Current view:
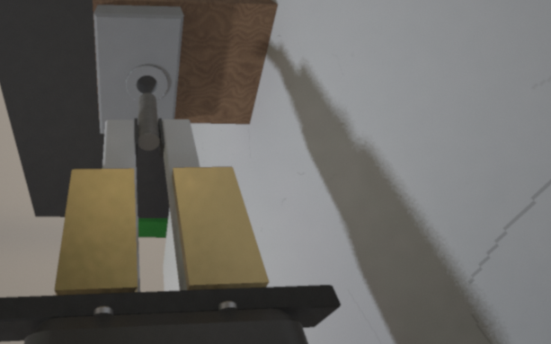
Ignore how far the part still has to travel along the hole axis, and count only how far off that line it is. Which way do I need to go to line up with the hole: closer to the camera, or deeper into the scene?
Deeper into the scene.
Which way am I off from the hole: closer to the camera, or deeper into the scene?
Closer to the camera.
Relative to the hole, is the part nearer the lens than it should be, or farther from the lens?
Nearer
